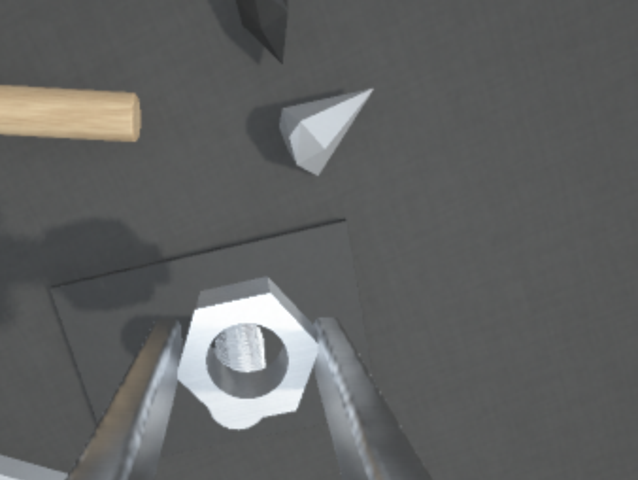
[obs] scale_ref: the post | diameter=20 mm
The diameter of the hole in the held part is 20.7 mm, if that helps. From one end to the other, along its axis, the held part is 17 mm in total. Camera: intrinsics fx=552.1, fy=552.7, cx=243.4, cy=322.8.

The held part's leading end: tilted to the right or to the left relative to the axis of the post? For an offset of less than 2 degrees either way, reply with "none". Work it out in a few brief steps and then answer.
Leading end at (247, 337)
10 mm back along its center line: (247, 351)
If it were straight, that would be at (247, 351)
The difference has a component of 0.0 px to the left
At about 3.82 px/mm, that's 0.0 / 3.82 = 0.0 mm
Its rear end leans asin(0.0 / 10) = 0° that way
=> none

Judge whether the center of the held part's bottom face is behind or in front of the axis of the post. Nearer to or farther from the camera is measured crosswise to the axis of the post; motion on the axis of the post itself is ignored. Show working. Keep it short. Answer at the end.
Leading end at (247, 337), post at (237, 404)
Gap along the axis ≈ 15.8 mm
Pushed straight on, it lands at (246, 319)
Its miss has a component of 84.4 px toward the viewer
Scale that way ≈ 2.93 px/mm
Offset = 84.4 / 2.93 = 28.8 mm
=> in front

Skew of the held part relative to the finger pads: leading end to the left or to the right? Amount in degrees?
0 degrees

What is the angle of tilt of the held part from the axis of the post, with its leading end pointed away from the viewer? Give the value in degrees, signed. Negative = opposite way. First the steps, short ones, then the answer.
Leading end at (247, 337)
10 mm back along its center line: (247, 351)
If it were straight, that would be at (247, 351)
The difference has a component of 0.0 px toward the viewer
At about 3.55 px/mm, that's 0.0 / 3.55 = 0.0 mm
Its rear end leans asin(0.0 / 10) = 0° that way
=> 0
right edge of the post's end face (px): (265, 404)
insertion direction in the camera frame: [0.00, -0.33, 0.95]
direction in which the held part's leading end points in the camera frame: [0.00, -0.33, 0.95]
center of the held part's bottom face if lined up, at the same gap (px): (236, 428)
